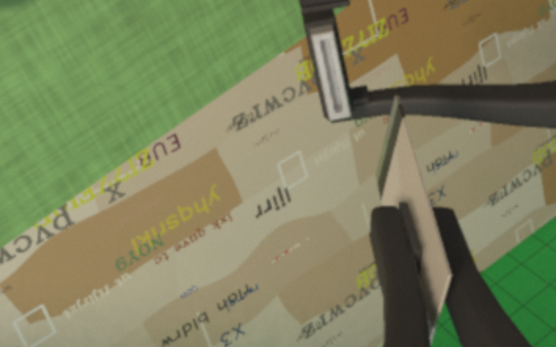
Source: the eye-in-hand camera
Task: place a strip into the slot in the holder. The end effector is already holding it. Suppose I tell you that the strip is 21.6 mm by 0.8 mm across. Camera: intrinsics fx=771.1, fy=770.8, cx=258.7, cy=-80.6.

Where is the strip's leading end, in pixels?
(387,135)
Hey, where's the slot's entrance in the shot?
(331,77)
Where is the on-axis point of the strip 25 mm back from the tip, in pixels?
(403,201)
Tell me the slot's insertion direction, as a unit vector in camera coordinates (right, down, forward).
[-0.01, -0.28, 0.96]
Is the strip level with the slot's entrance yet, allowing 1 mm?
no
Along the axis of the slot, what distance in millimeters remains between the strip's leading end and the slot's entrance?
33.0 mm
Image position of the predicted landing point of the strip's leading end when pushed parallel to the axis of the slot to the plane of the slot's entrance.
(366,71)
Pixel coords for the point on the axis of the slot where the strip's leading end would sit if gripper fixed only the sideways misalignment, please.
(346,142)
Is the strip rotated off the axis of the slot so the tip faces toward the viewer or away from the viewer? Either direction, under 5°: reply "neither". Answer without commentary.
neither
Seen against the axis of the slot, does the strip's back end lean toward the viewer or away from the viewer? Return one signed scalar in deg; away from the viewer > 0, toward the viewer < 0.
-0.7
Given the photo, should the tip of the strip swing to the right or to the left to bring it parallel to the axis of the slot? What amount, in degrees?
2.3° left
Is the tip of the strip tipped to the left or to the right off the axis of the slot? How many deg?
2.3° right
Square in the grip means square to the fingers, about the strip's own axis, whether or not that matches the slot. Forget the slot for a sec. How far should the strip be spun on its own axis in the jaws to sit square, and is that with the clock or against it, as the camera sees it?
8.6 degrees against the clock
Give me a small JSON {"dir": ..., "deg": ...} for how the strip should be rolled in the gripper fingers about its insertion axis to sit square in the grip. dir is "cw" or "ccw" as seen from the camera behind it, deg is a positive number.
{"dir": "ccw", "deg": 8.6}
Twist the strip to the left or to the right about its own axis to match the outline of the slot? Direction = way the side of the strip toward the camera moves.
left
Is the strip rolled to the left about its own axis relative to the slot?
no
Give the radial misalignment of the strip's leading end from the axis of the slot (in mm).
9.8
